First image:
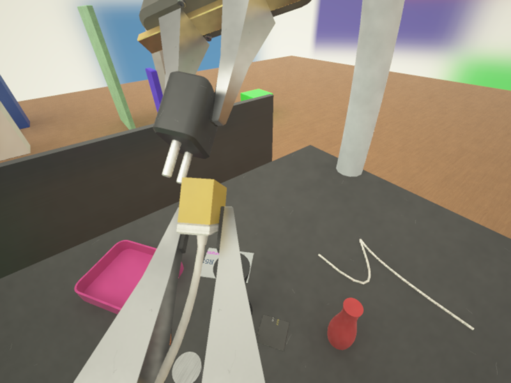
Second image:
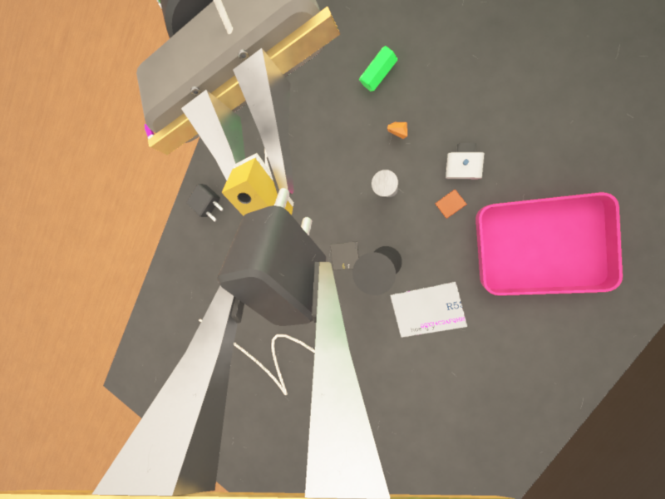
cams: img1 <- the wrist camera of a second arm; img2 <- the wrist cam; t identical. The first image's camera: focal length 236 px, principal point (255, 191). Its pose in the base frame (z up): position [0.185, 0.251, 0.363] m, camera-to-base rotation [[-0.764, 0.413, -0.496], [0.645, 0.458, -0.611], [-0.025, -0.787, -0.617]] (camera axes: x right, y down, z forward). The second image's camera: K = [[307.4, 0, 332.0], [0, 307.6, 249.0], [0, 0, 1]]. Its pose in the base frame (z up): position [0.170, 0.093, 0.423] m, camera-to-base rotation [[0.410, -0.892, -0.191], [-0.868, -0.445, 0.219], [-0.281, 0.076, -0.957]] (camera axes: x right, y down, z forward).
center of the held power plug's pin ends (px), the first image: (173, 180)
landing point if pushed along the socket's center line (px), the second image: (296, 205)
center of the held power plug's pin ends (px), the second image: (296, 206)
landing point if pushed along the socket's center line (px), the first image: (173, 181)
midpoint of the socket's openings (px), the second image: (257, 213)
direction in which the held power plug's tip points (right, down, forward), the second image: [0.13, -0.79, 0.60]

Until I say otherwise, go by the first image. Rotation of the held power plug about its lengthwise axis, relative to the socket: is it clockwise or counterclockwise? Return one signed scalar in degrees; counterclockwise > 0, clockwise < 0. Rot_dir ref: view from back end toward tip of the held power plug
1

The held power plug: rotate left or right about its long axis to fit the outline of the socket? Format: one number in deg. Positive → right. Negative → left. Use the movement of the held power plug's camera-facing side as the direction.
-1
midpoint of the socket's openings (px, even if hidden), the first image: (207, 183)

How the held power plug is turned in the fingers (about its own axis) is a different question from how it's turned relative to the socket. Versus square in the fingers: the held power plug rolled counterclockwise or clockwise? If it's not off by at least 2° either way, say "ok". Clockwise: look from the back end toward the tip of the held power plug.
counterclockwise
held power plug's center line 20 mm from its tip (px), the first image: (184, 144)
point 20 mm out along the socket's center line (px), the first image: (211, 144)

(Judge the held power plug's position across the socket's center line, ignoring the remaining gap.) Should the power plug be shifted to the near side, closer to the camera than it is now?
Yes

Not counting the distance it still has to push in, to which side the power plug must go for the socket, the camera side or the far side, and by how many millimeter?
To the camera side, 10 mm.
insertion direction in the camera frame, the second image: [0.01, -0.72, 0.70]

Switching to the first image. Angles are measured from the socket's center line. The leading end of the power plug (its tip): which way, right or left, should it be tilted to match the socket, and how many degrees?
Right, 10°
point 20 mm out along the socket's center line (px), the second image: (248, 243)
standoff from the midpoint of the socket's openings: 1 mm
